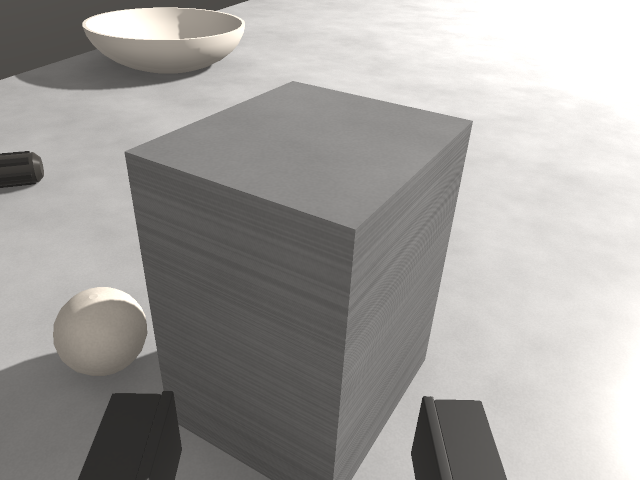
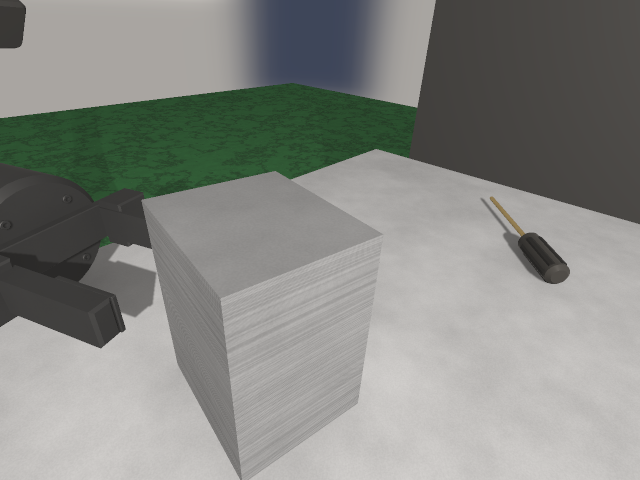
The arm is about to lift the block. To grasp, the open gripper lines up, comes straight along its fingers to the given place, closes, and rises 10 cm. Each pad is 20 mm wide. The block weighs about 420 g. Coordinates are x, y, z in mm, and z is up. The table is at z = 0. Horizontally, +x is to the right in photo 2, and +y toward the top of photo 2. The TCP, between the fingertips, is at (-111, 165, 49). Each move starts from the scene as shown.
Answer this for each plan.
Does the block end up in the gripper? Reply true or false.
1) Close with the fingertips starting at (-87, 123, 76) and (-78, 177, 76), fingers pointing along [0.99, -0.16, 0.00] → false
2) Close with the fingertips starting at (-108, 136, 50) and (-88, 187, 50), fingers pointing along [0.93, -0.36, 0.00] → false
